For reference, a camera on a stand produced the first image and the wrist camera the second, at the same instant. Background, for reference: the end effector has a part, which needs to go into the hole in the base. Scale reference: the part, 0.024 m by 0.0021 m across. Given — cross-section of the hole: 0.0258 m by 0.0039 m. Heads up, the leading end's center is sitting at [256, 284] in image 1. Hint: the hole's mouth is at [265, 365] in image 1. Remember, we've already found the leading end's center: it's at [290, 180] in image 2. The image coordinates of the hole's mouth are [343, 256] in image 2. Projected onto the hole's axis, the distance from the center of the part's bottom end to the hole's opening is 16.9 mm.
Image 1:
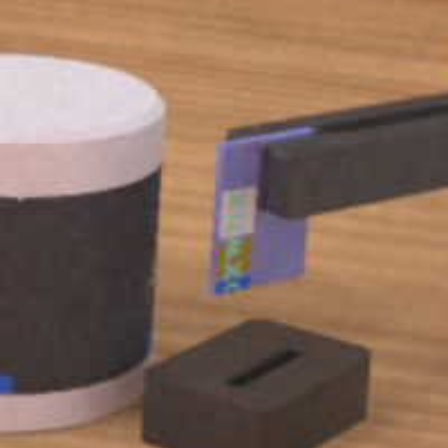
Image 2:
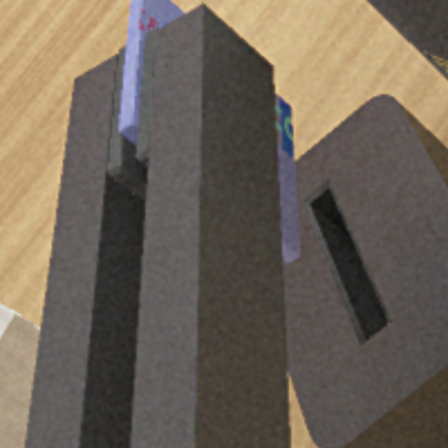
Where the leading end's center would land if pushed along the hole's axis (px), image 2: [363, 242]
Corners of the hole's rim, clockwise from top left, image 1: [222, 381], [290, 346], [306, 351], [238, 386]
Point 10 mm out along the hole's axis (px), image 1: [268, 320]
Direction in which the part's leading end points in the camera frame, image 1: [-0.07, 0.97, 0.24]
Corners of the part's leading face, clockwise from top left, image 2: [280, 113], [292, 107], [301, 257], [288, 264]
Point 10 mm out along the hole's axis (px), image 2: [300, 221]
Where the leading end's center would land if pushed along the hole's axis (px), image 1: [251, 361]
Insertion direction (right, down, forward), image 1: [-0.07, 0.97, 0.24]
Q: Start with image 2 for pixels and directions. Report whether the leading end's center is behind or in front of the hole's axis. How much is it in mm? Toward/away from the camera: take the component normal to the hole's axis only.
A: In front, 1.5 mm
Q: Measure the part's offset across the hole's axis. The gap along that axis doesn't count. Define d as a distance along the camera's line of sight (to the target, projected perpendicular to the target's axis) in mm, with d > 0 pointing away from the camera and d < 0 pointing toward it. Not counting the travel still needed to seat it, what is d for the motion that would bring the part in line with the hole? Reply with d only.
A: 1.5
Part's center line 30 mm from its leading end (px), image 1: [266, 145]
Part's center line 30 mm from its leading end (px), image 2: [142, 57]
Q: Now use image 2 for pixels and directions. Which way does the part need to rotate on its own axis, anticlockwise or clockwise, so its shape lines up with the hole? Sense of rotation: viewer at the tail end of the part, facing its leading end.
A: Anticlockwise
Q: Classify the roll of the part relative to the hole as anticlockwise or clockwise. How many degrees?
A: Clockwise, 17°
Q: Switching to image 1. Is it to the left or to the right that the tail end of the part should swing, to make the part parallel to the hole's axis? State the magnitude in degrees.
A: 0°
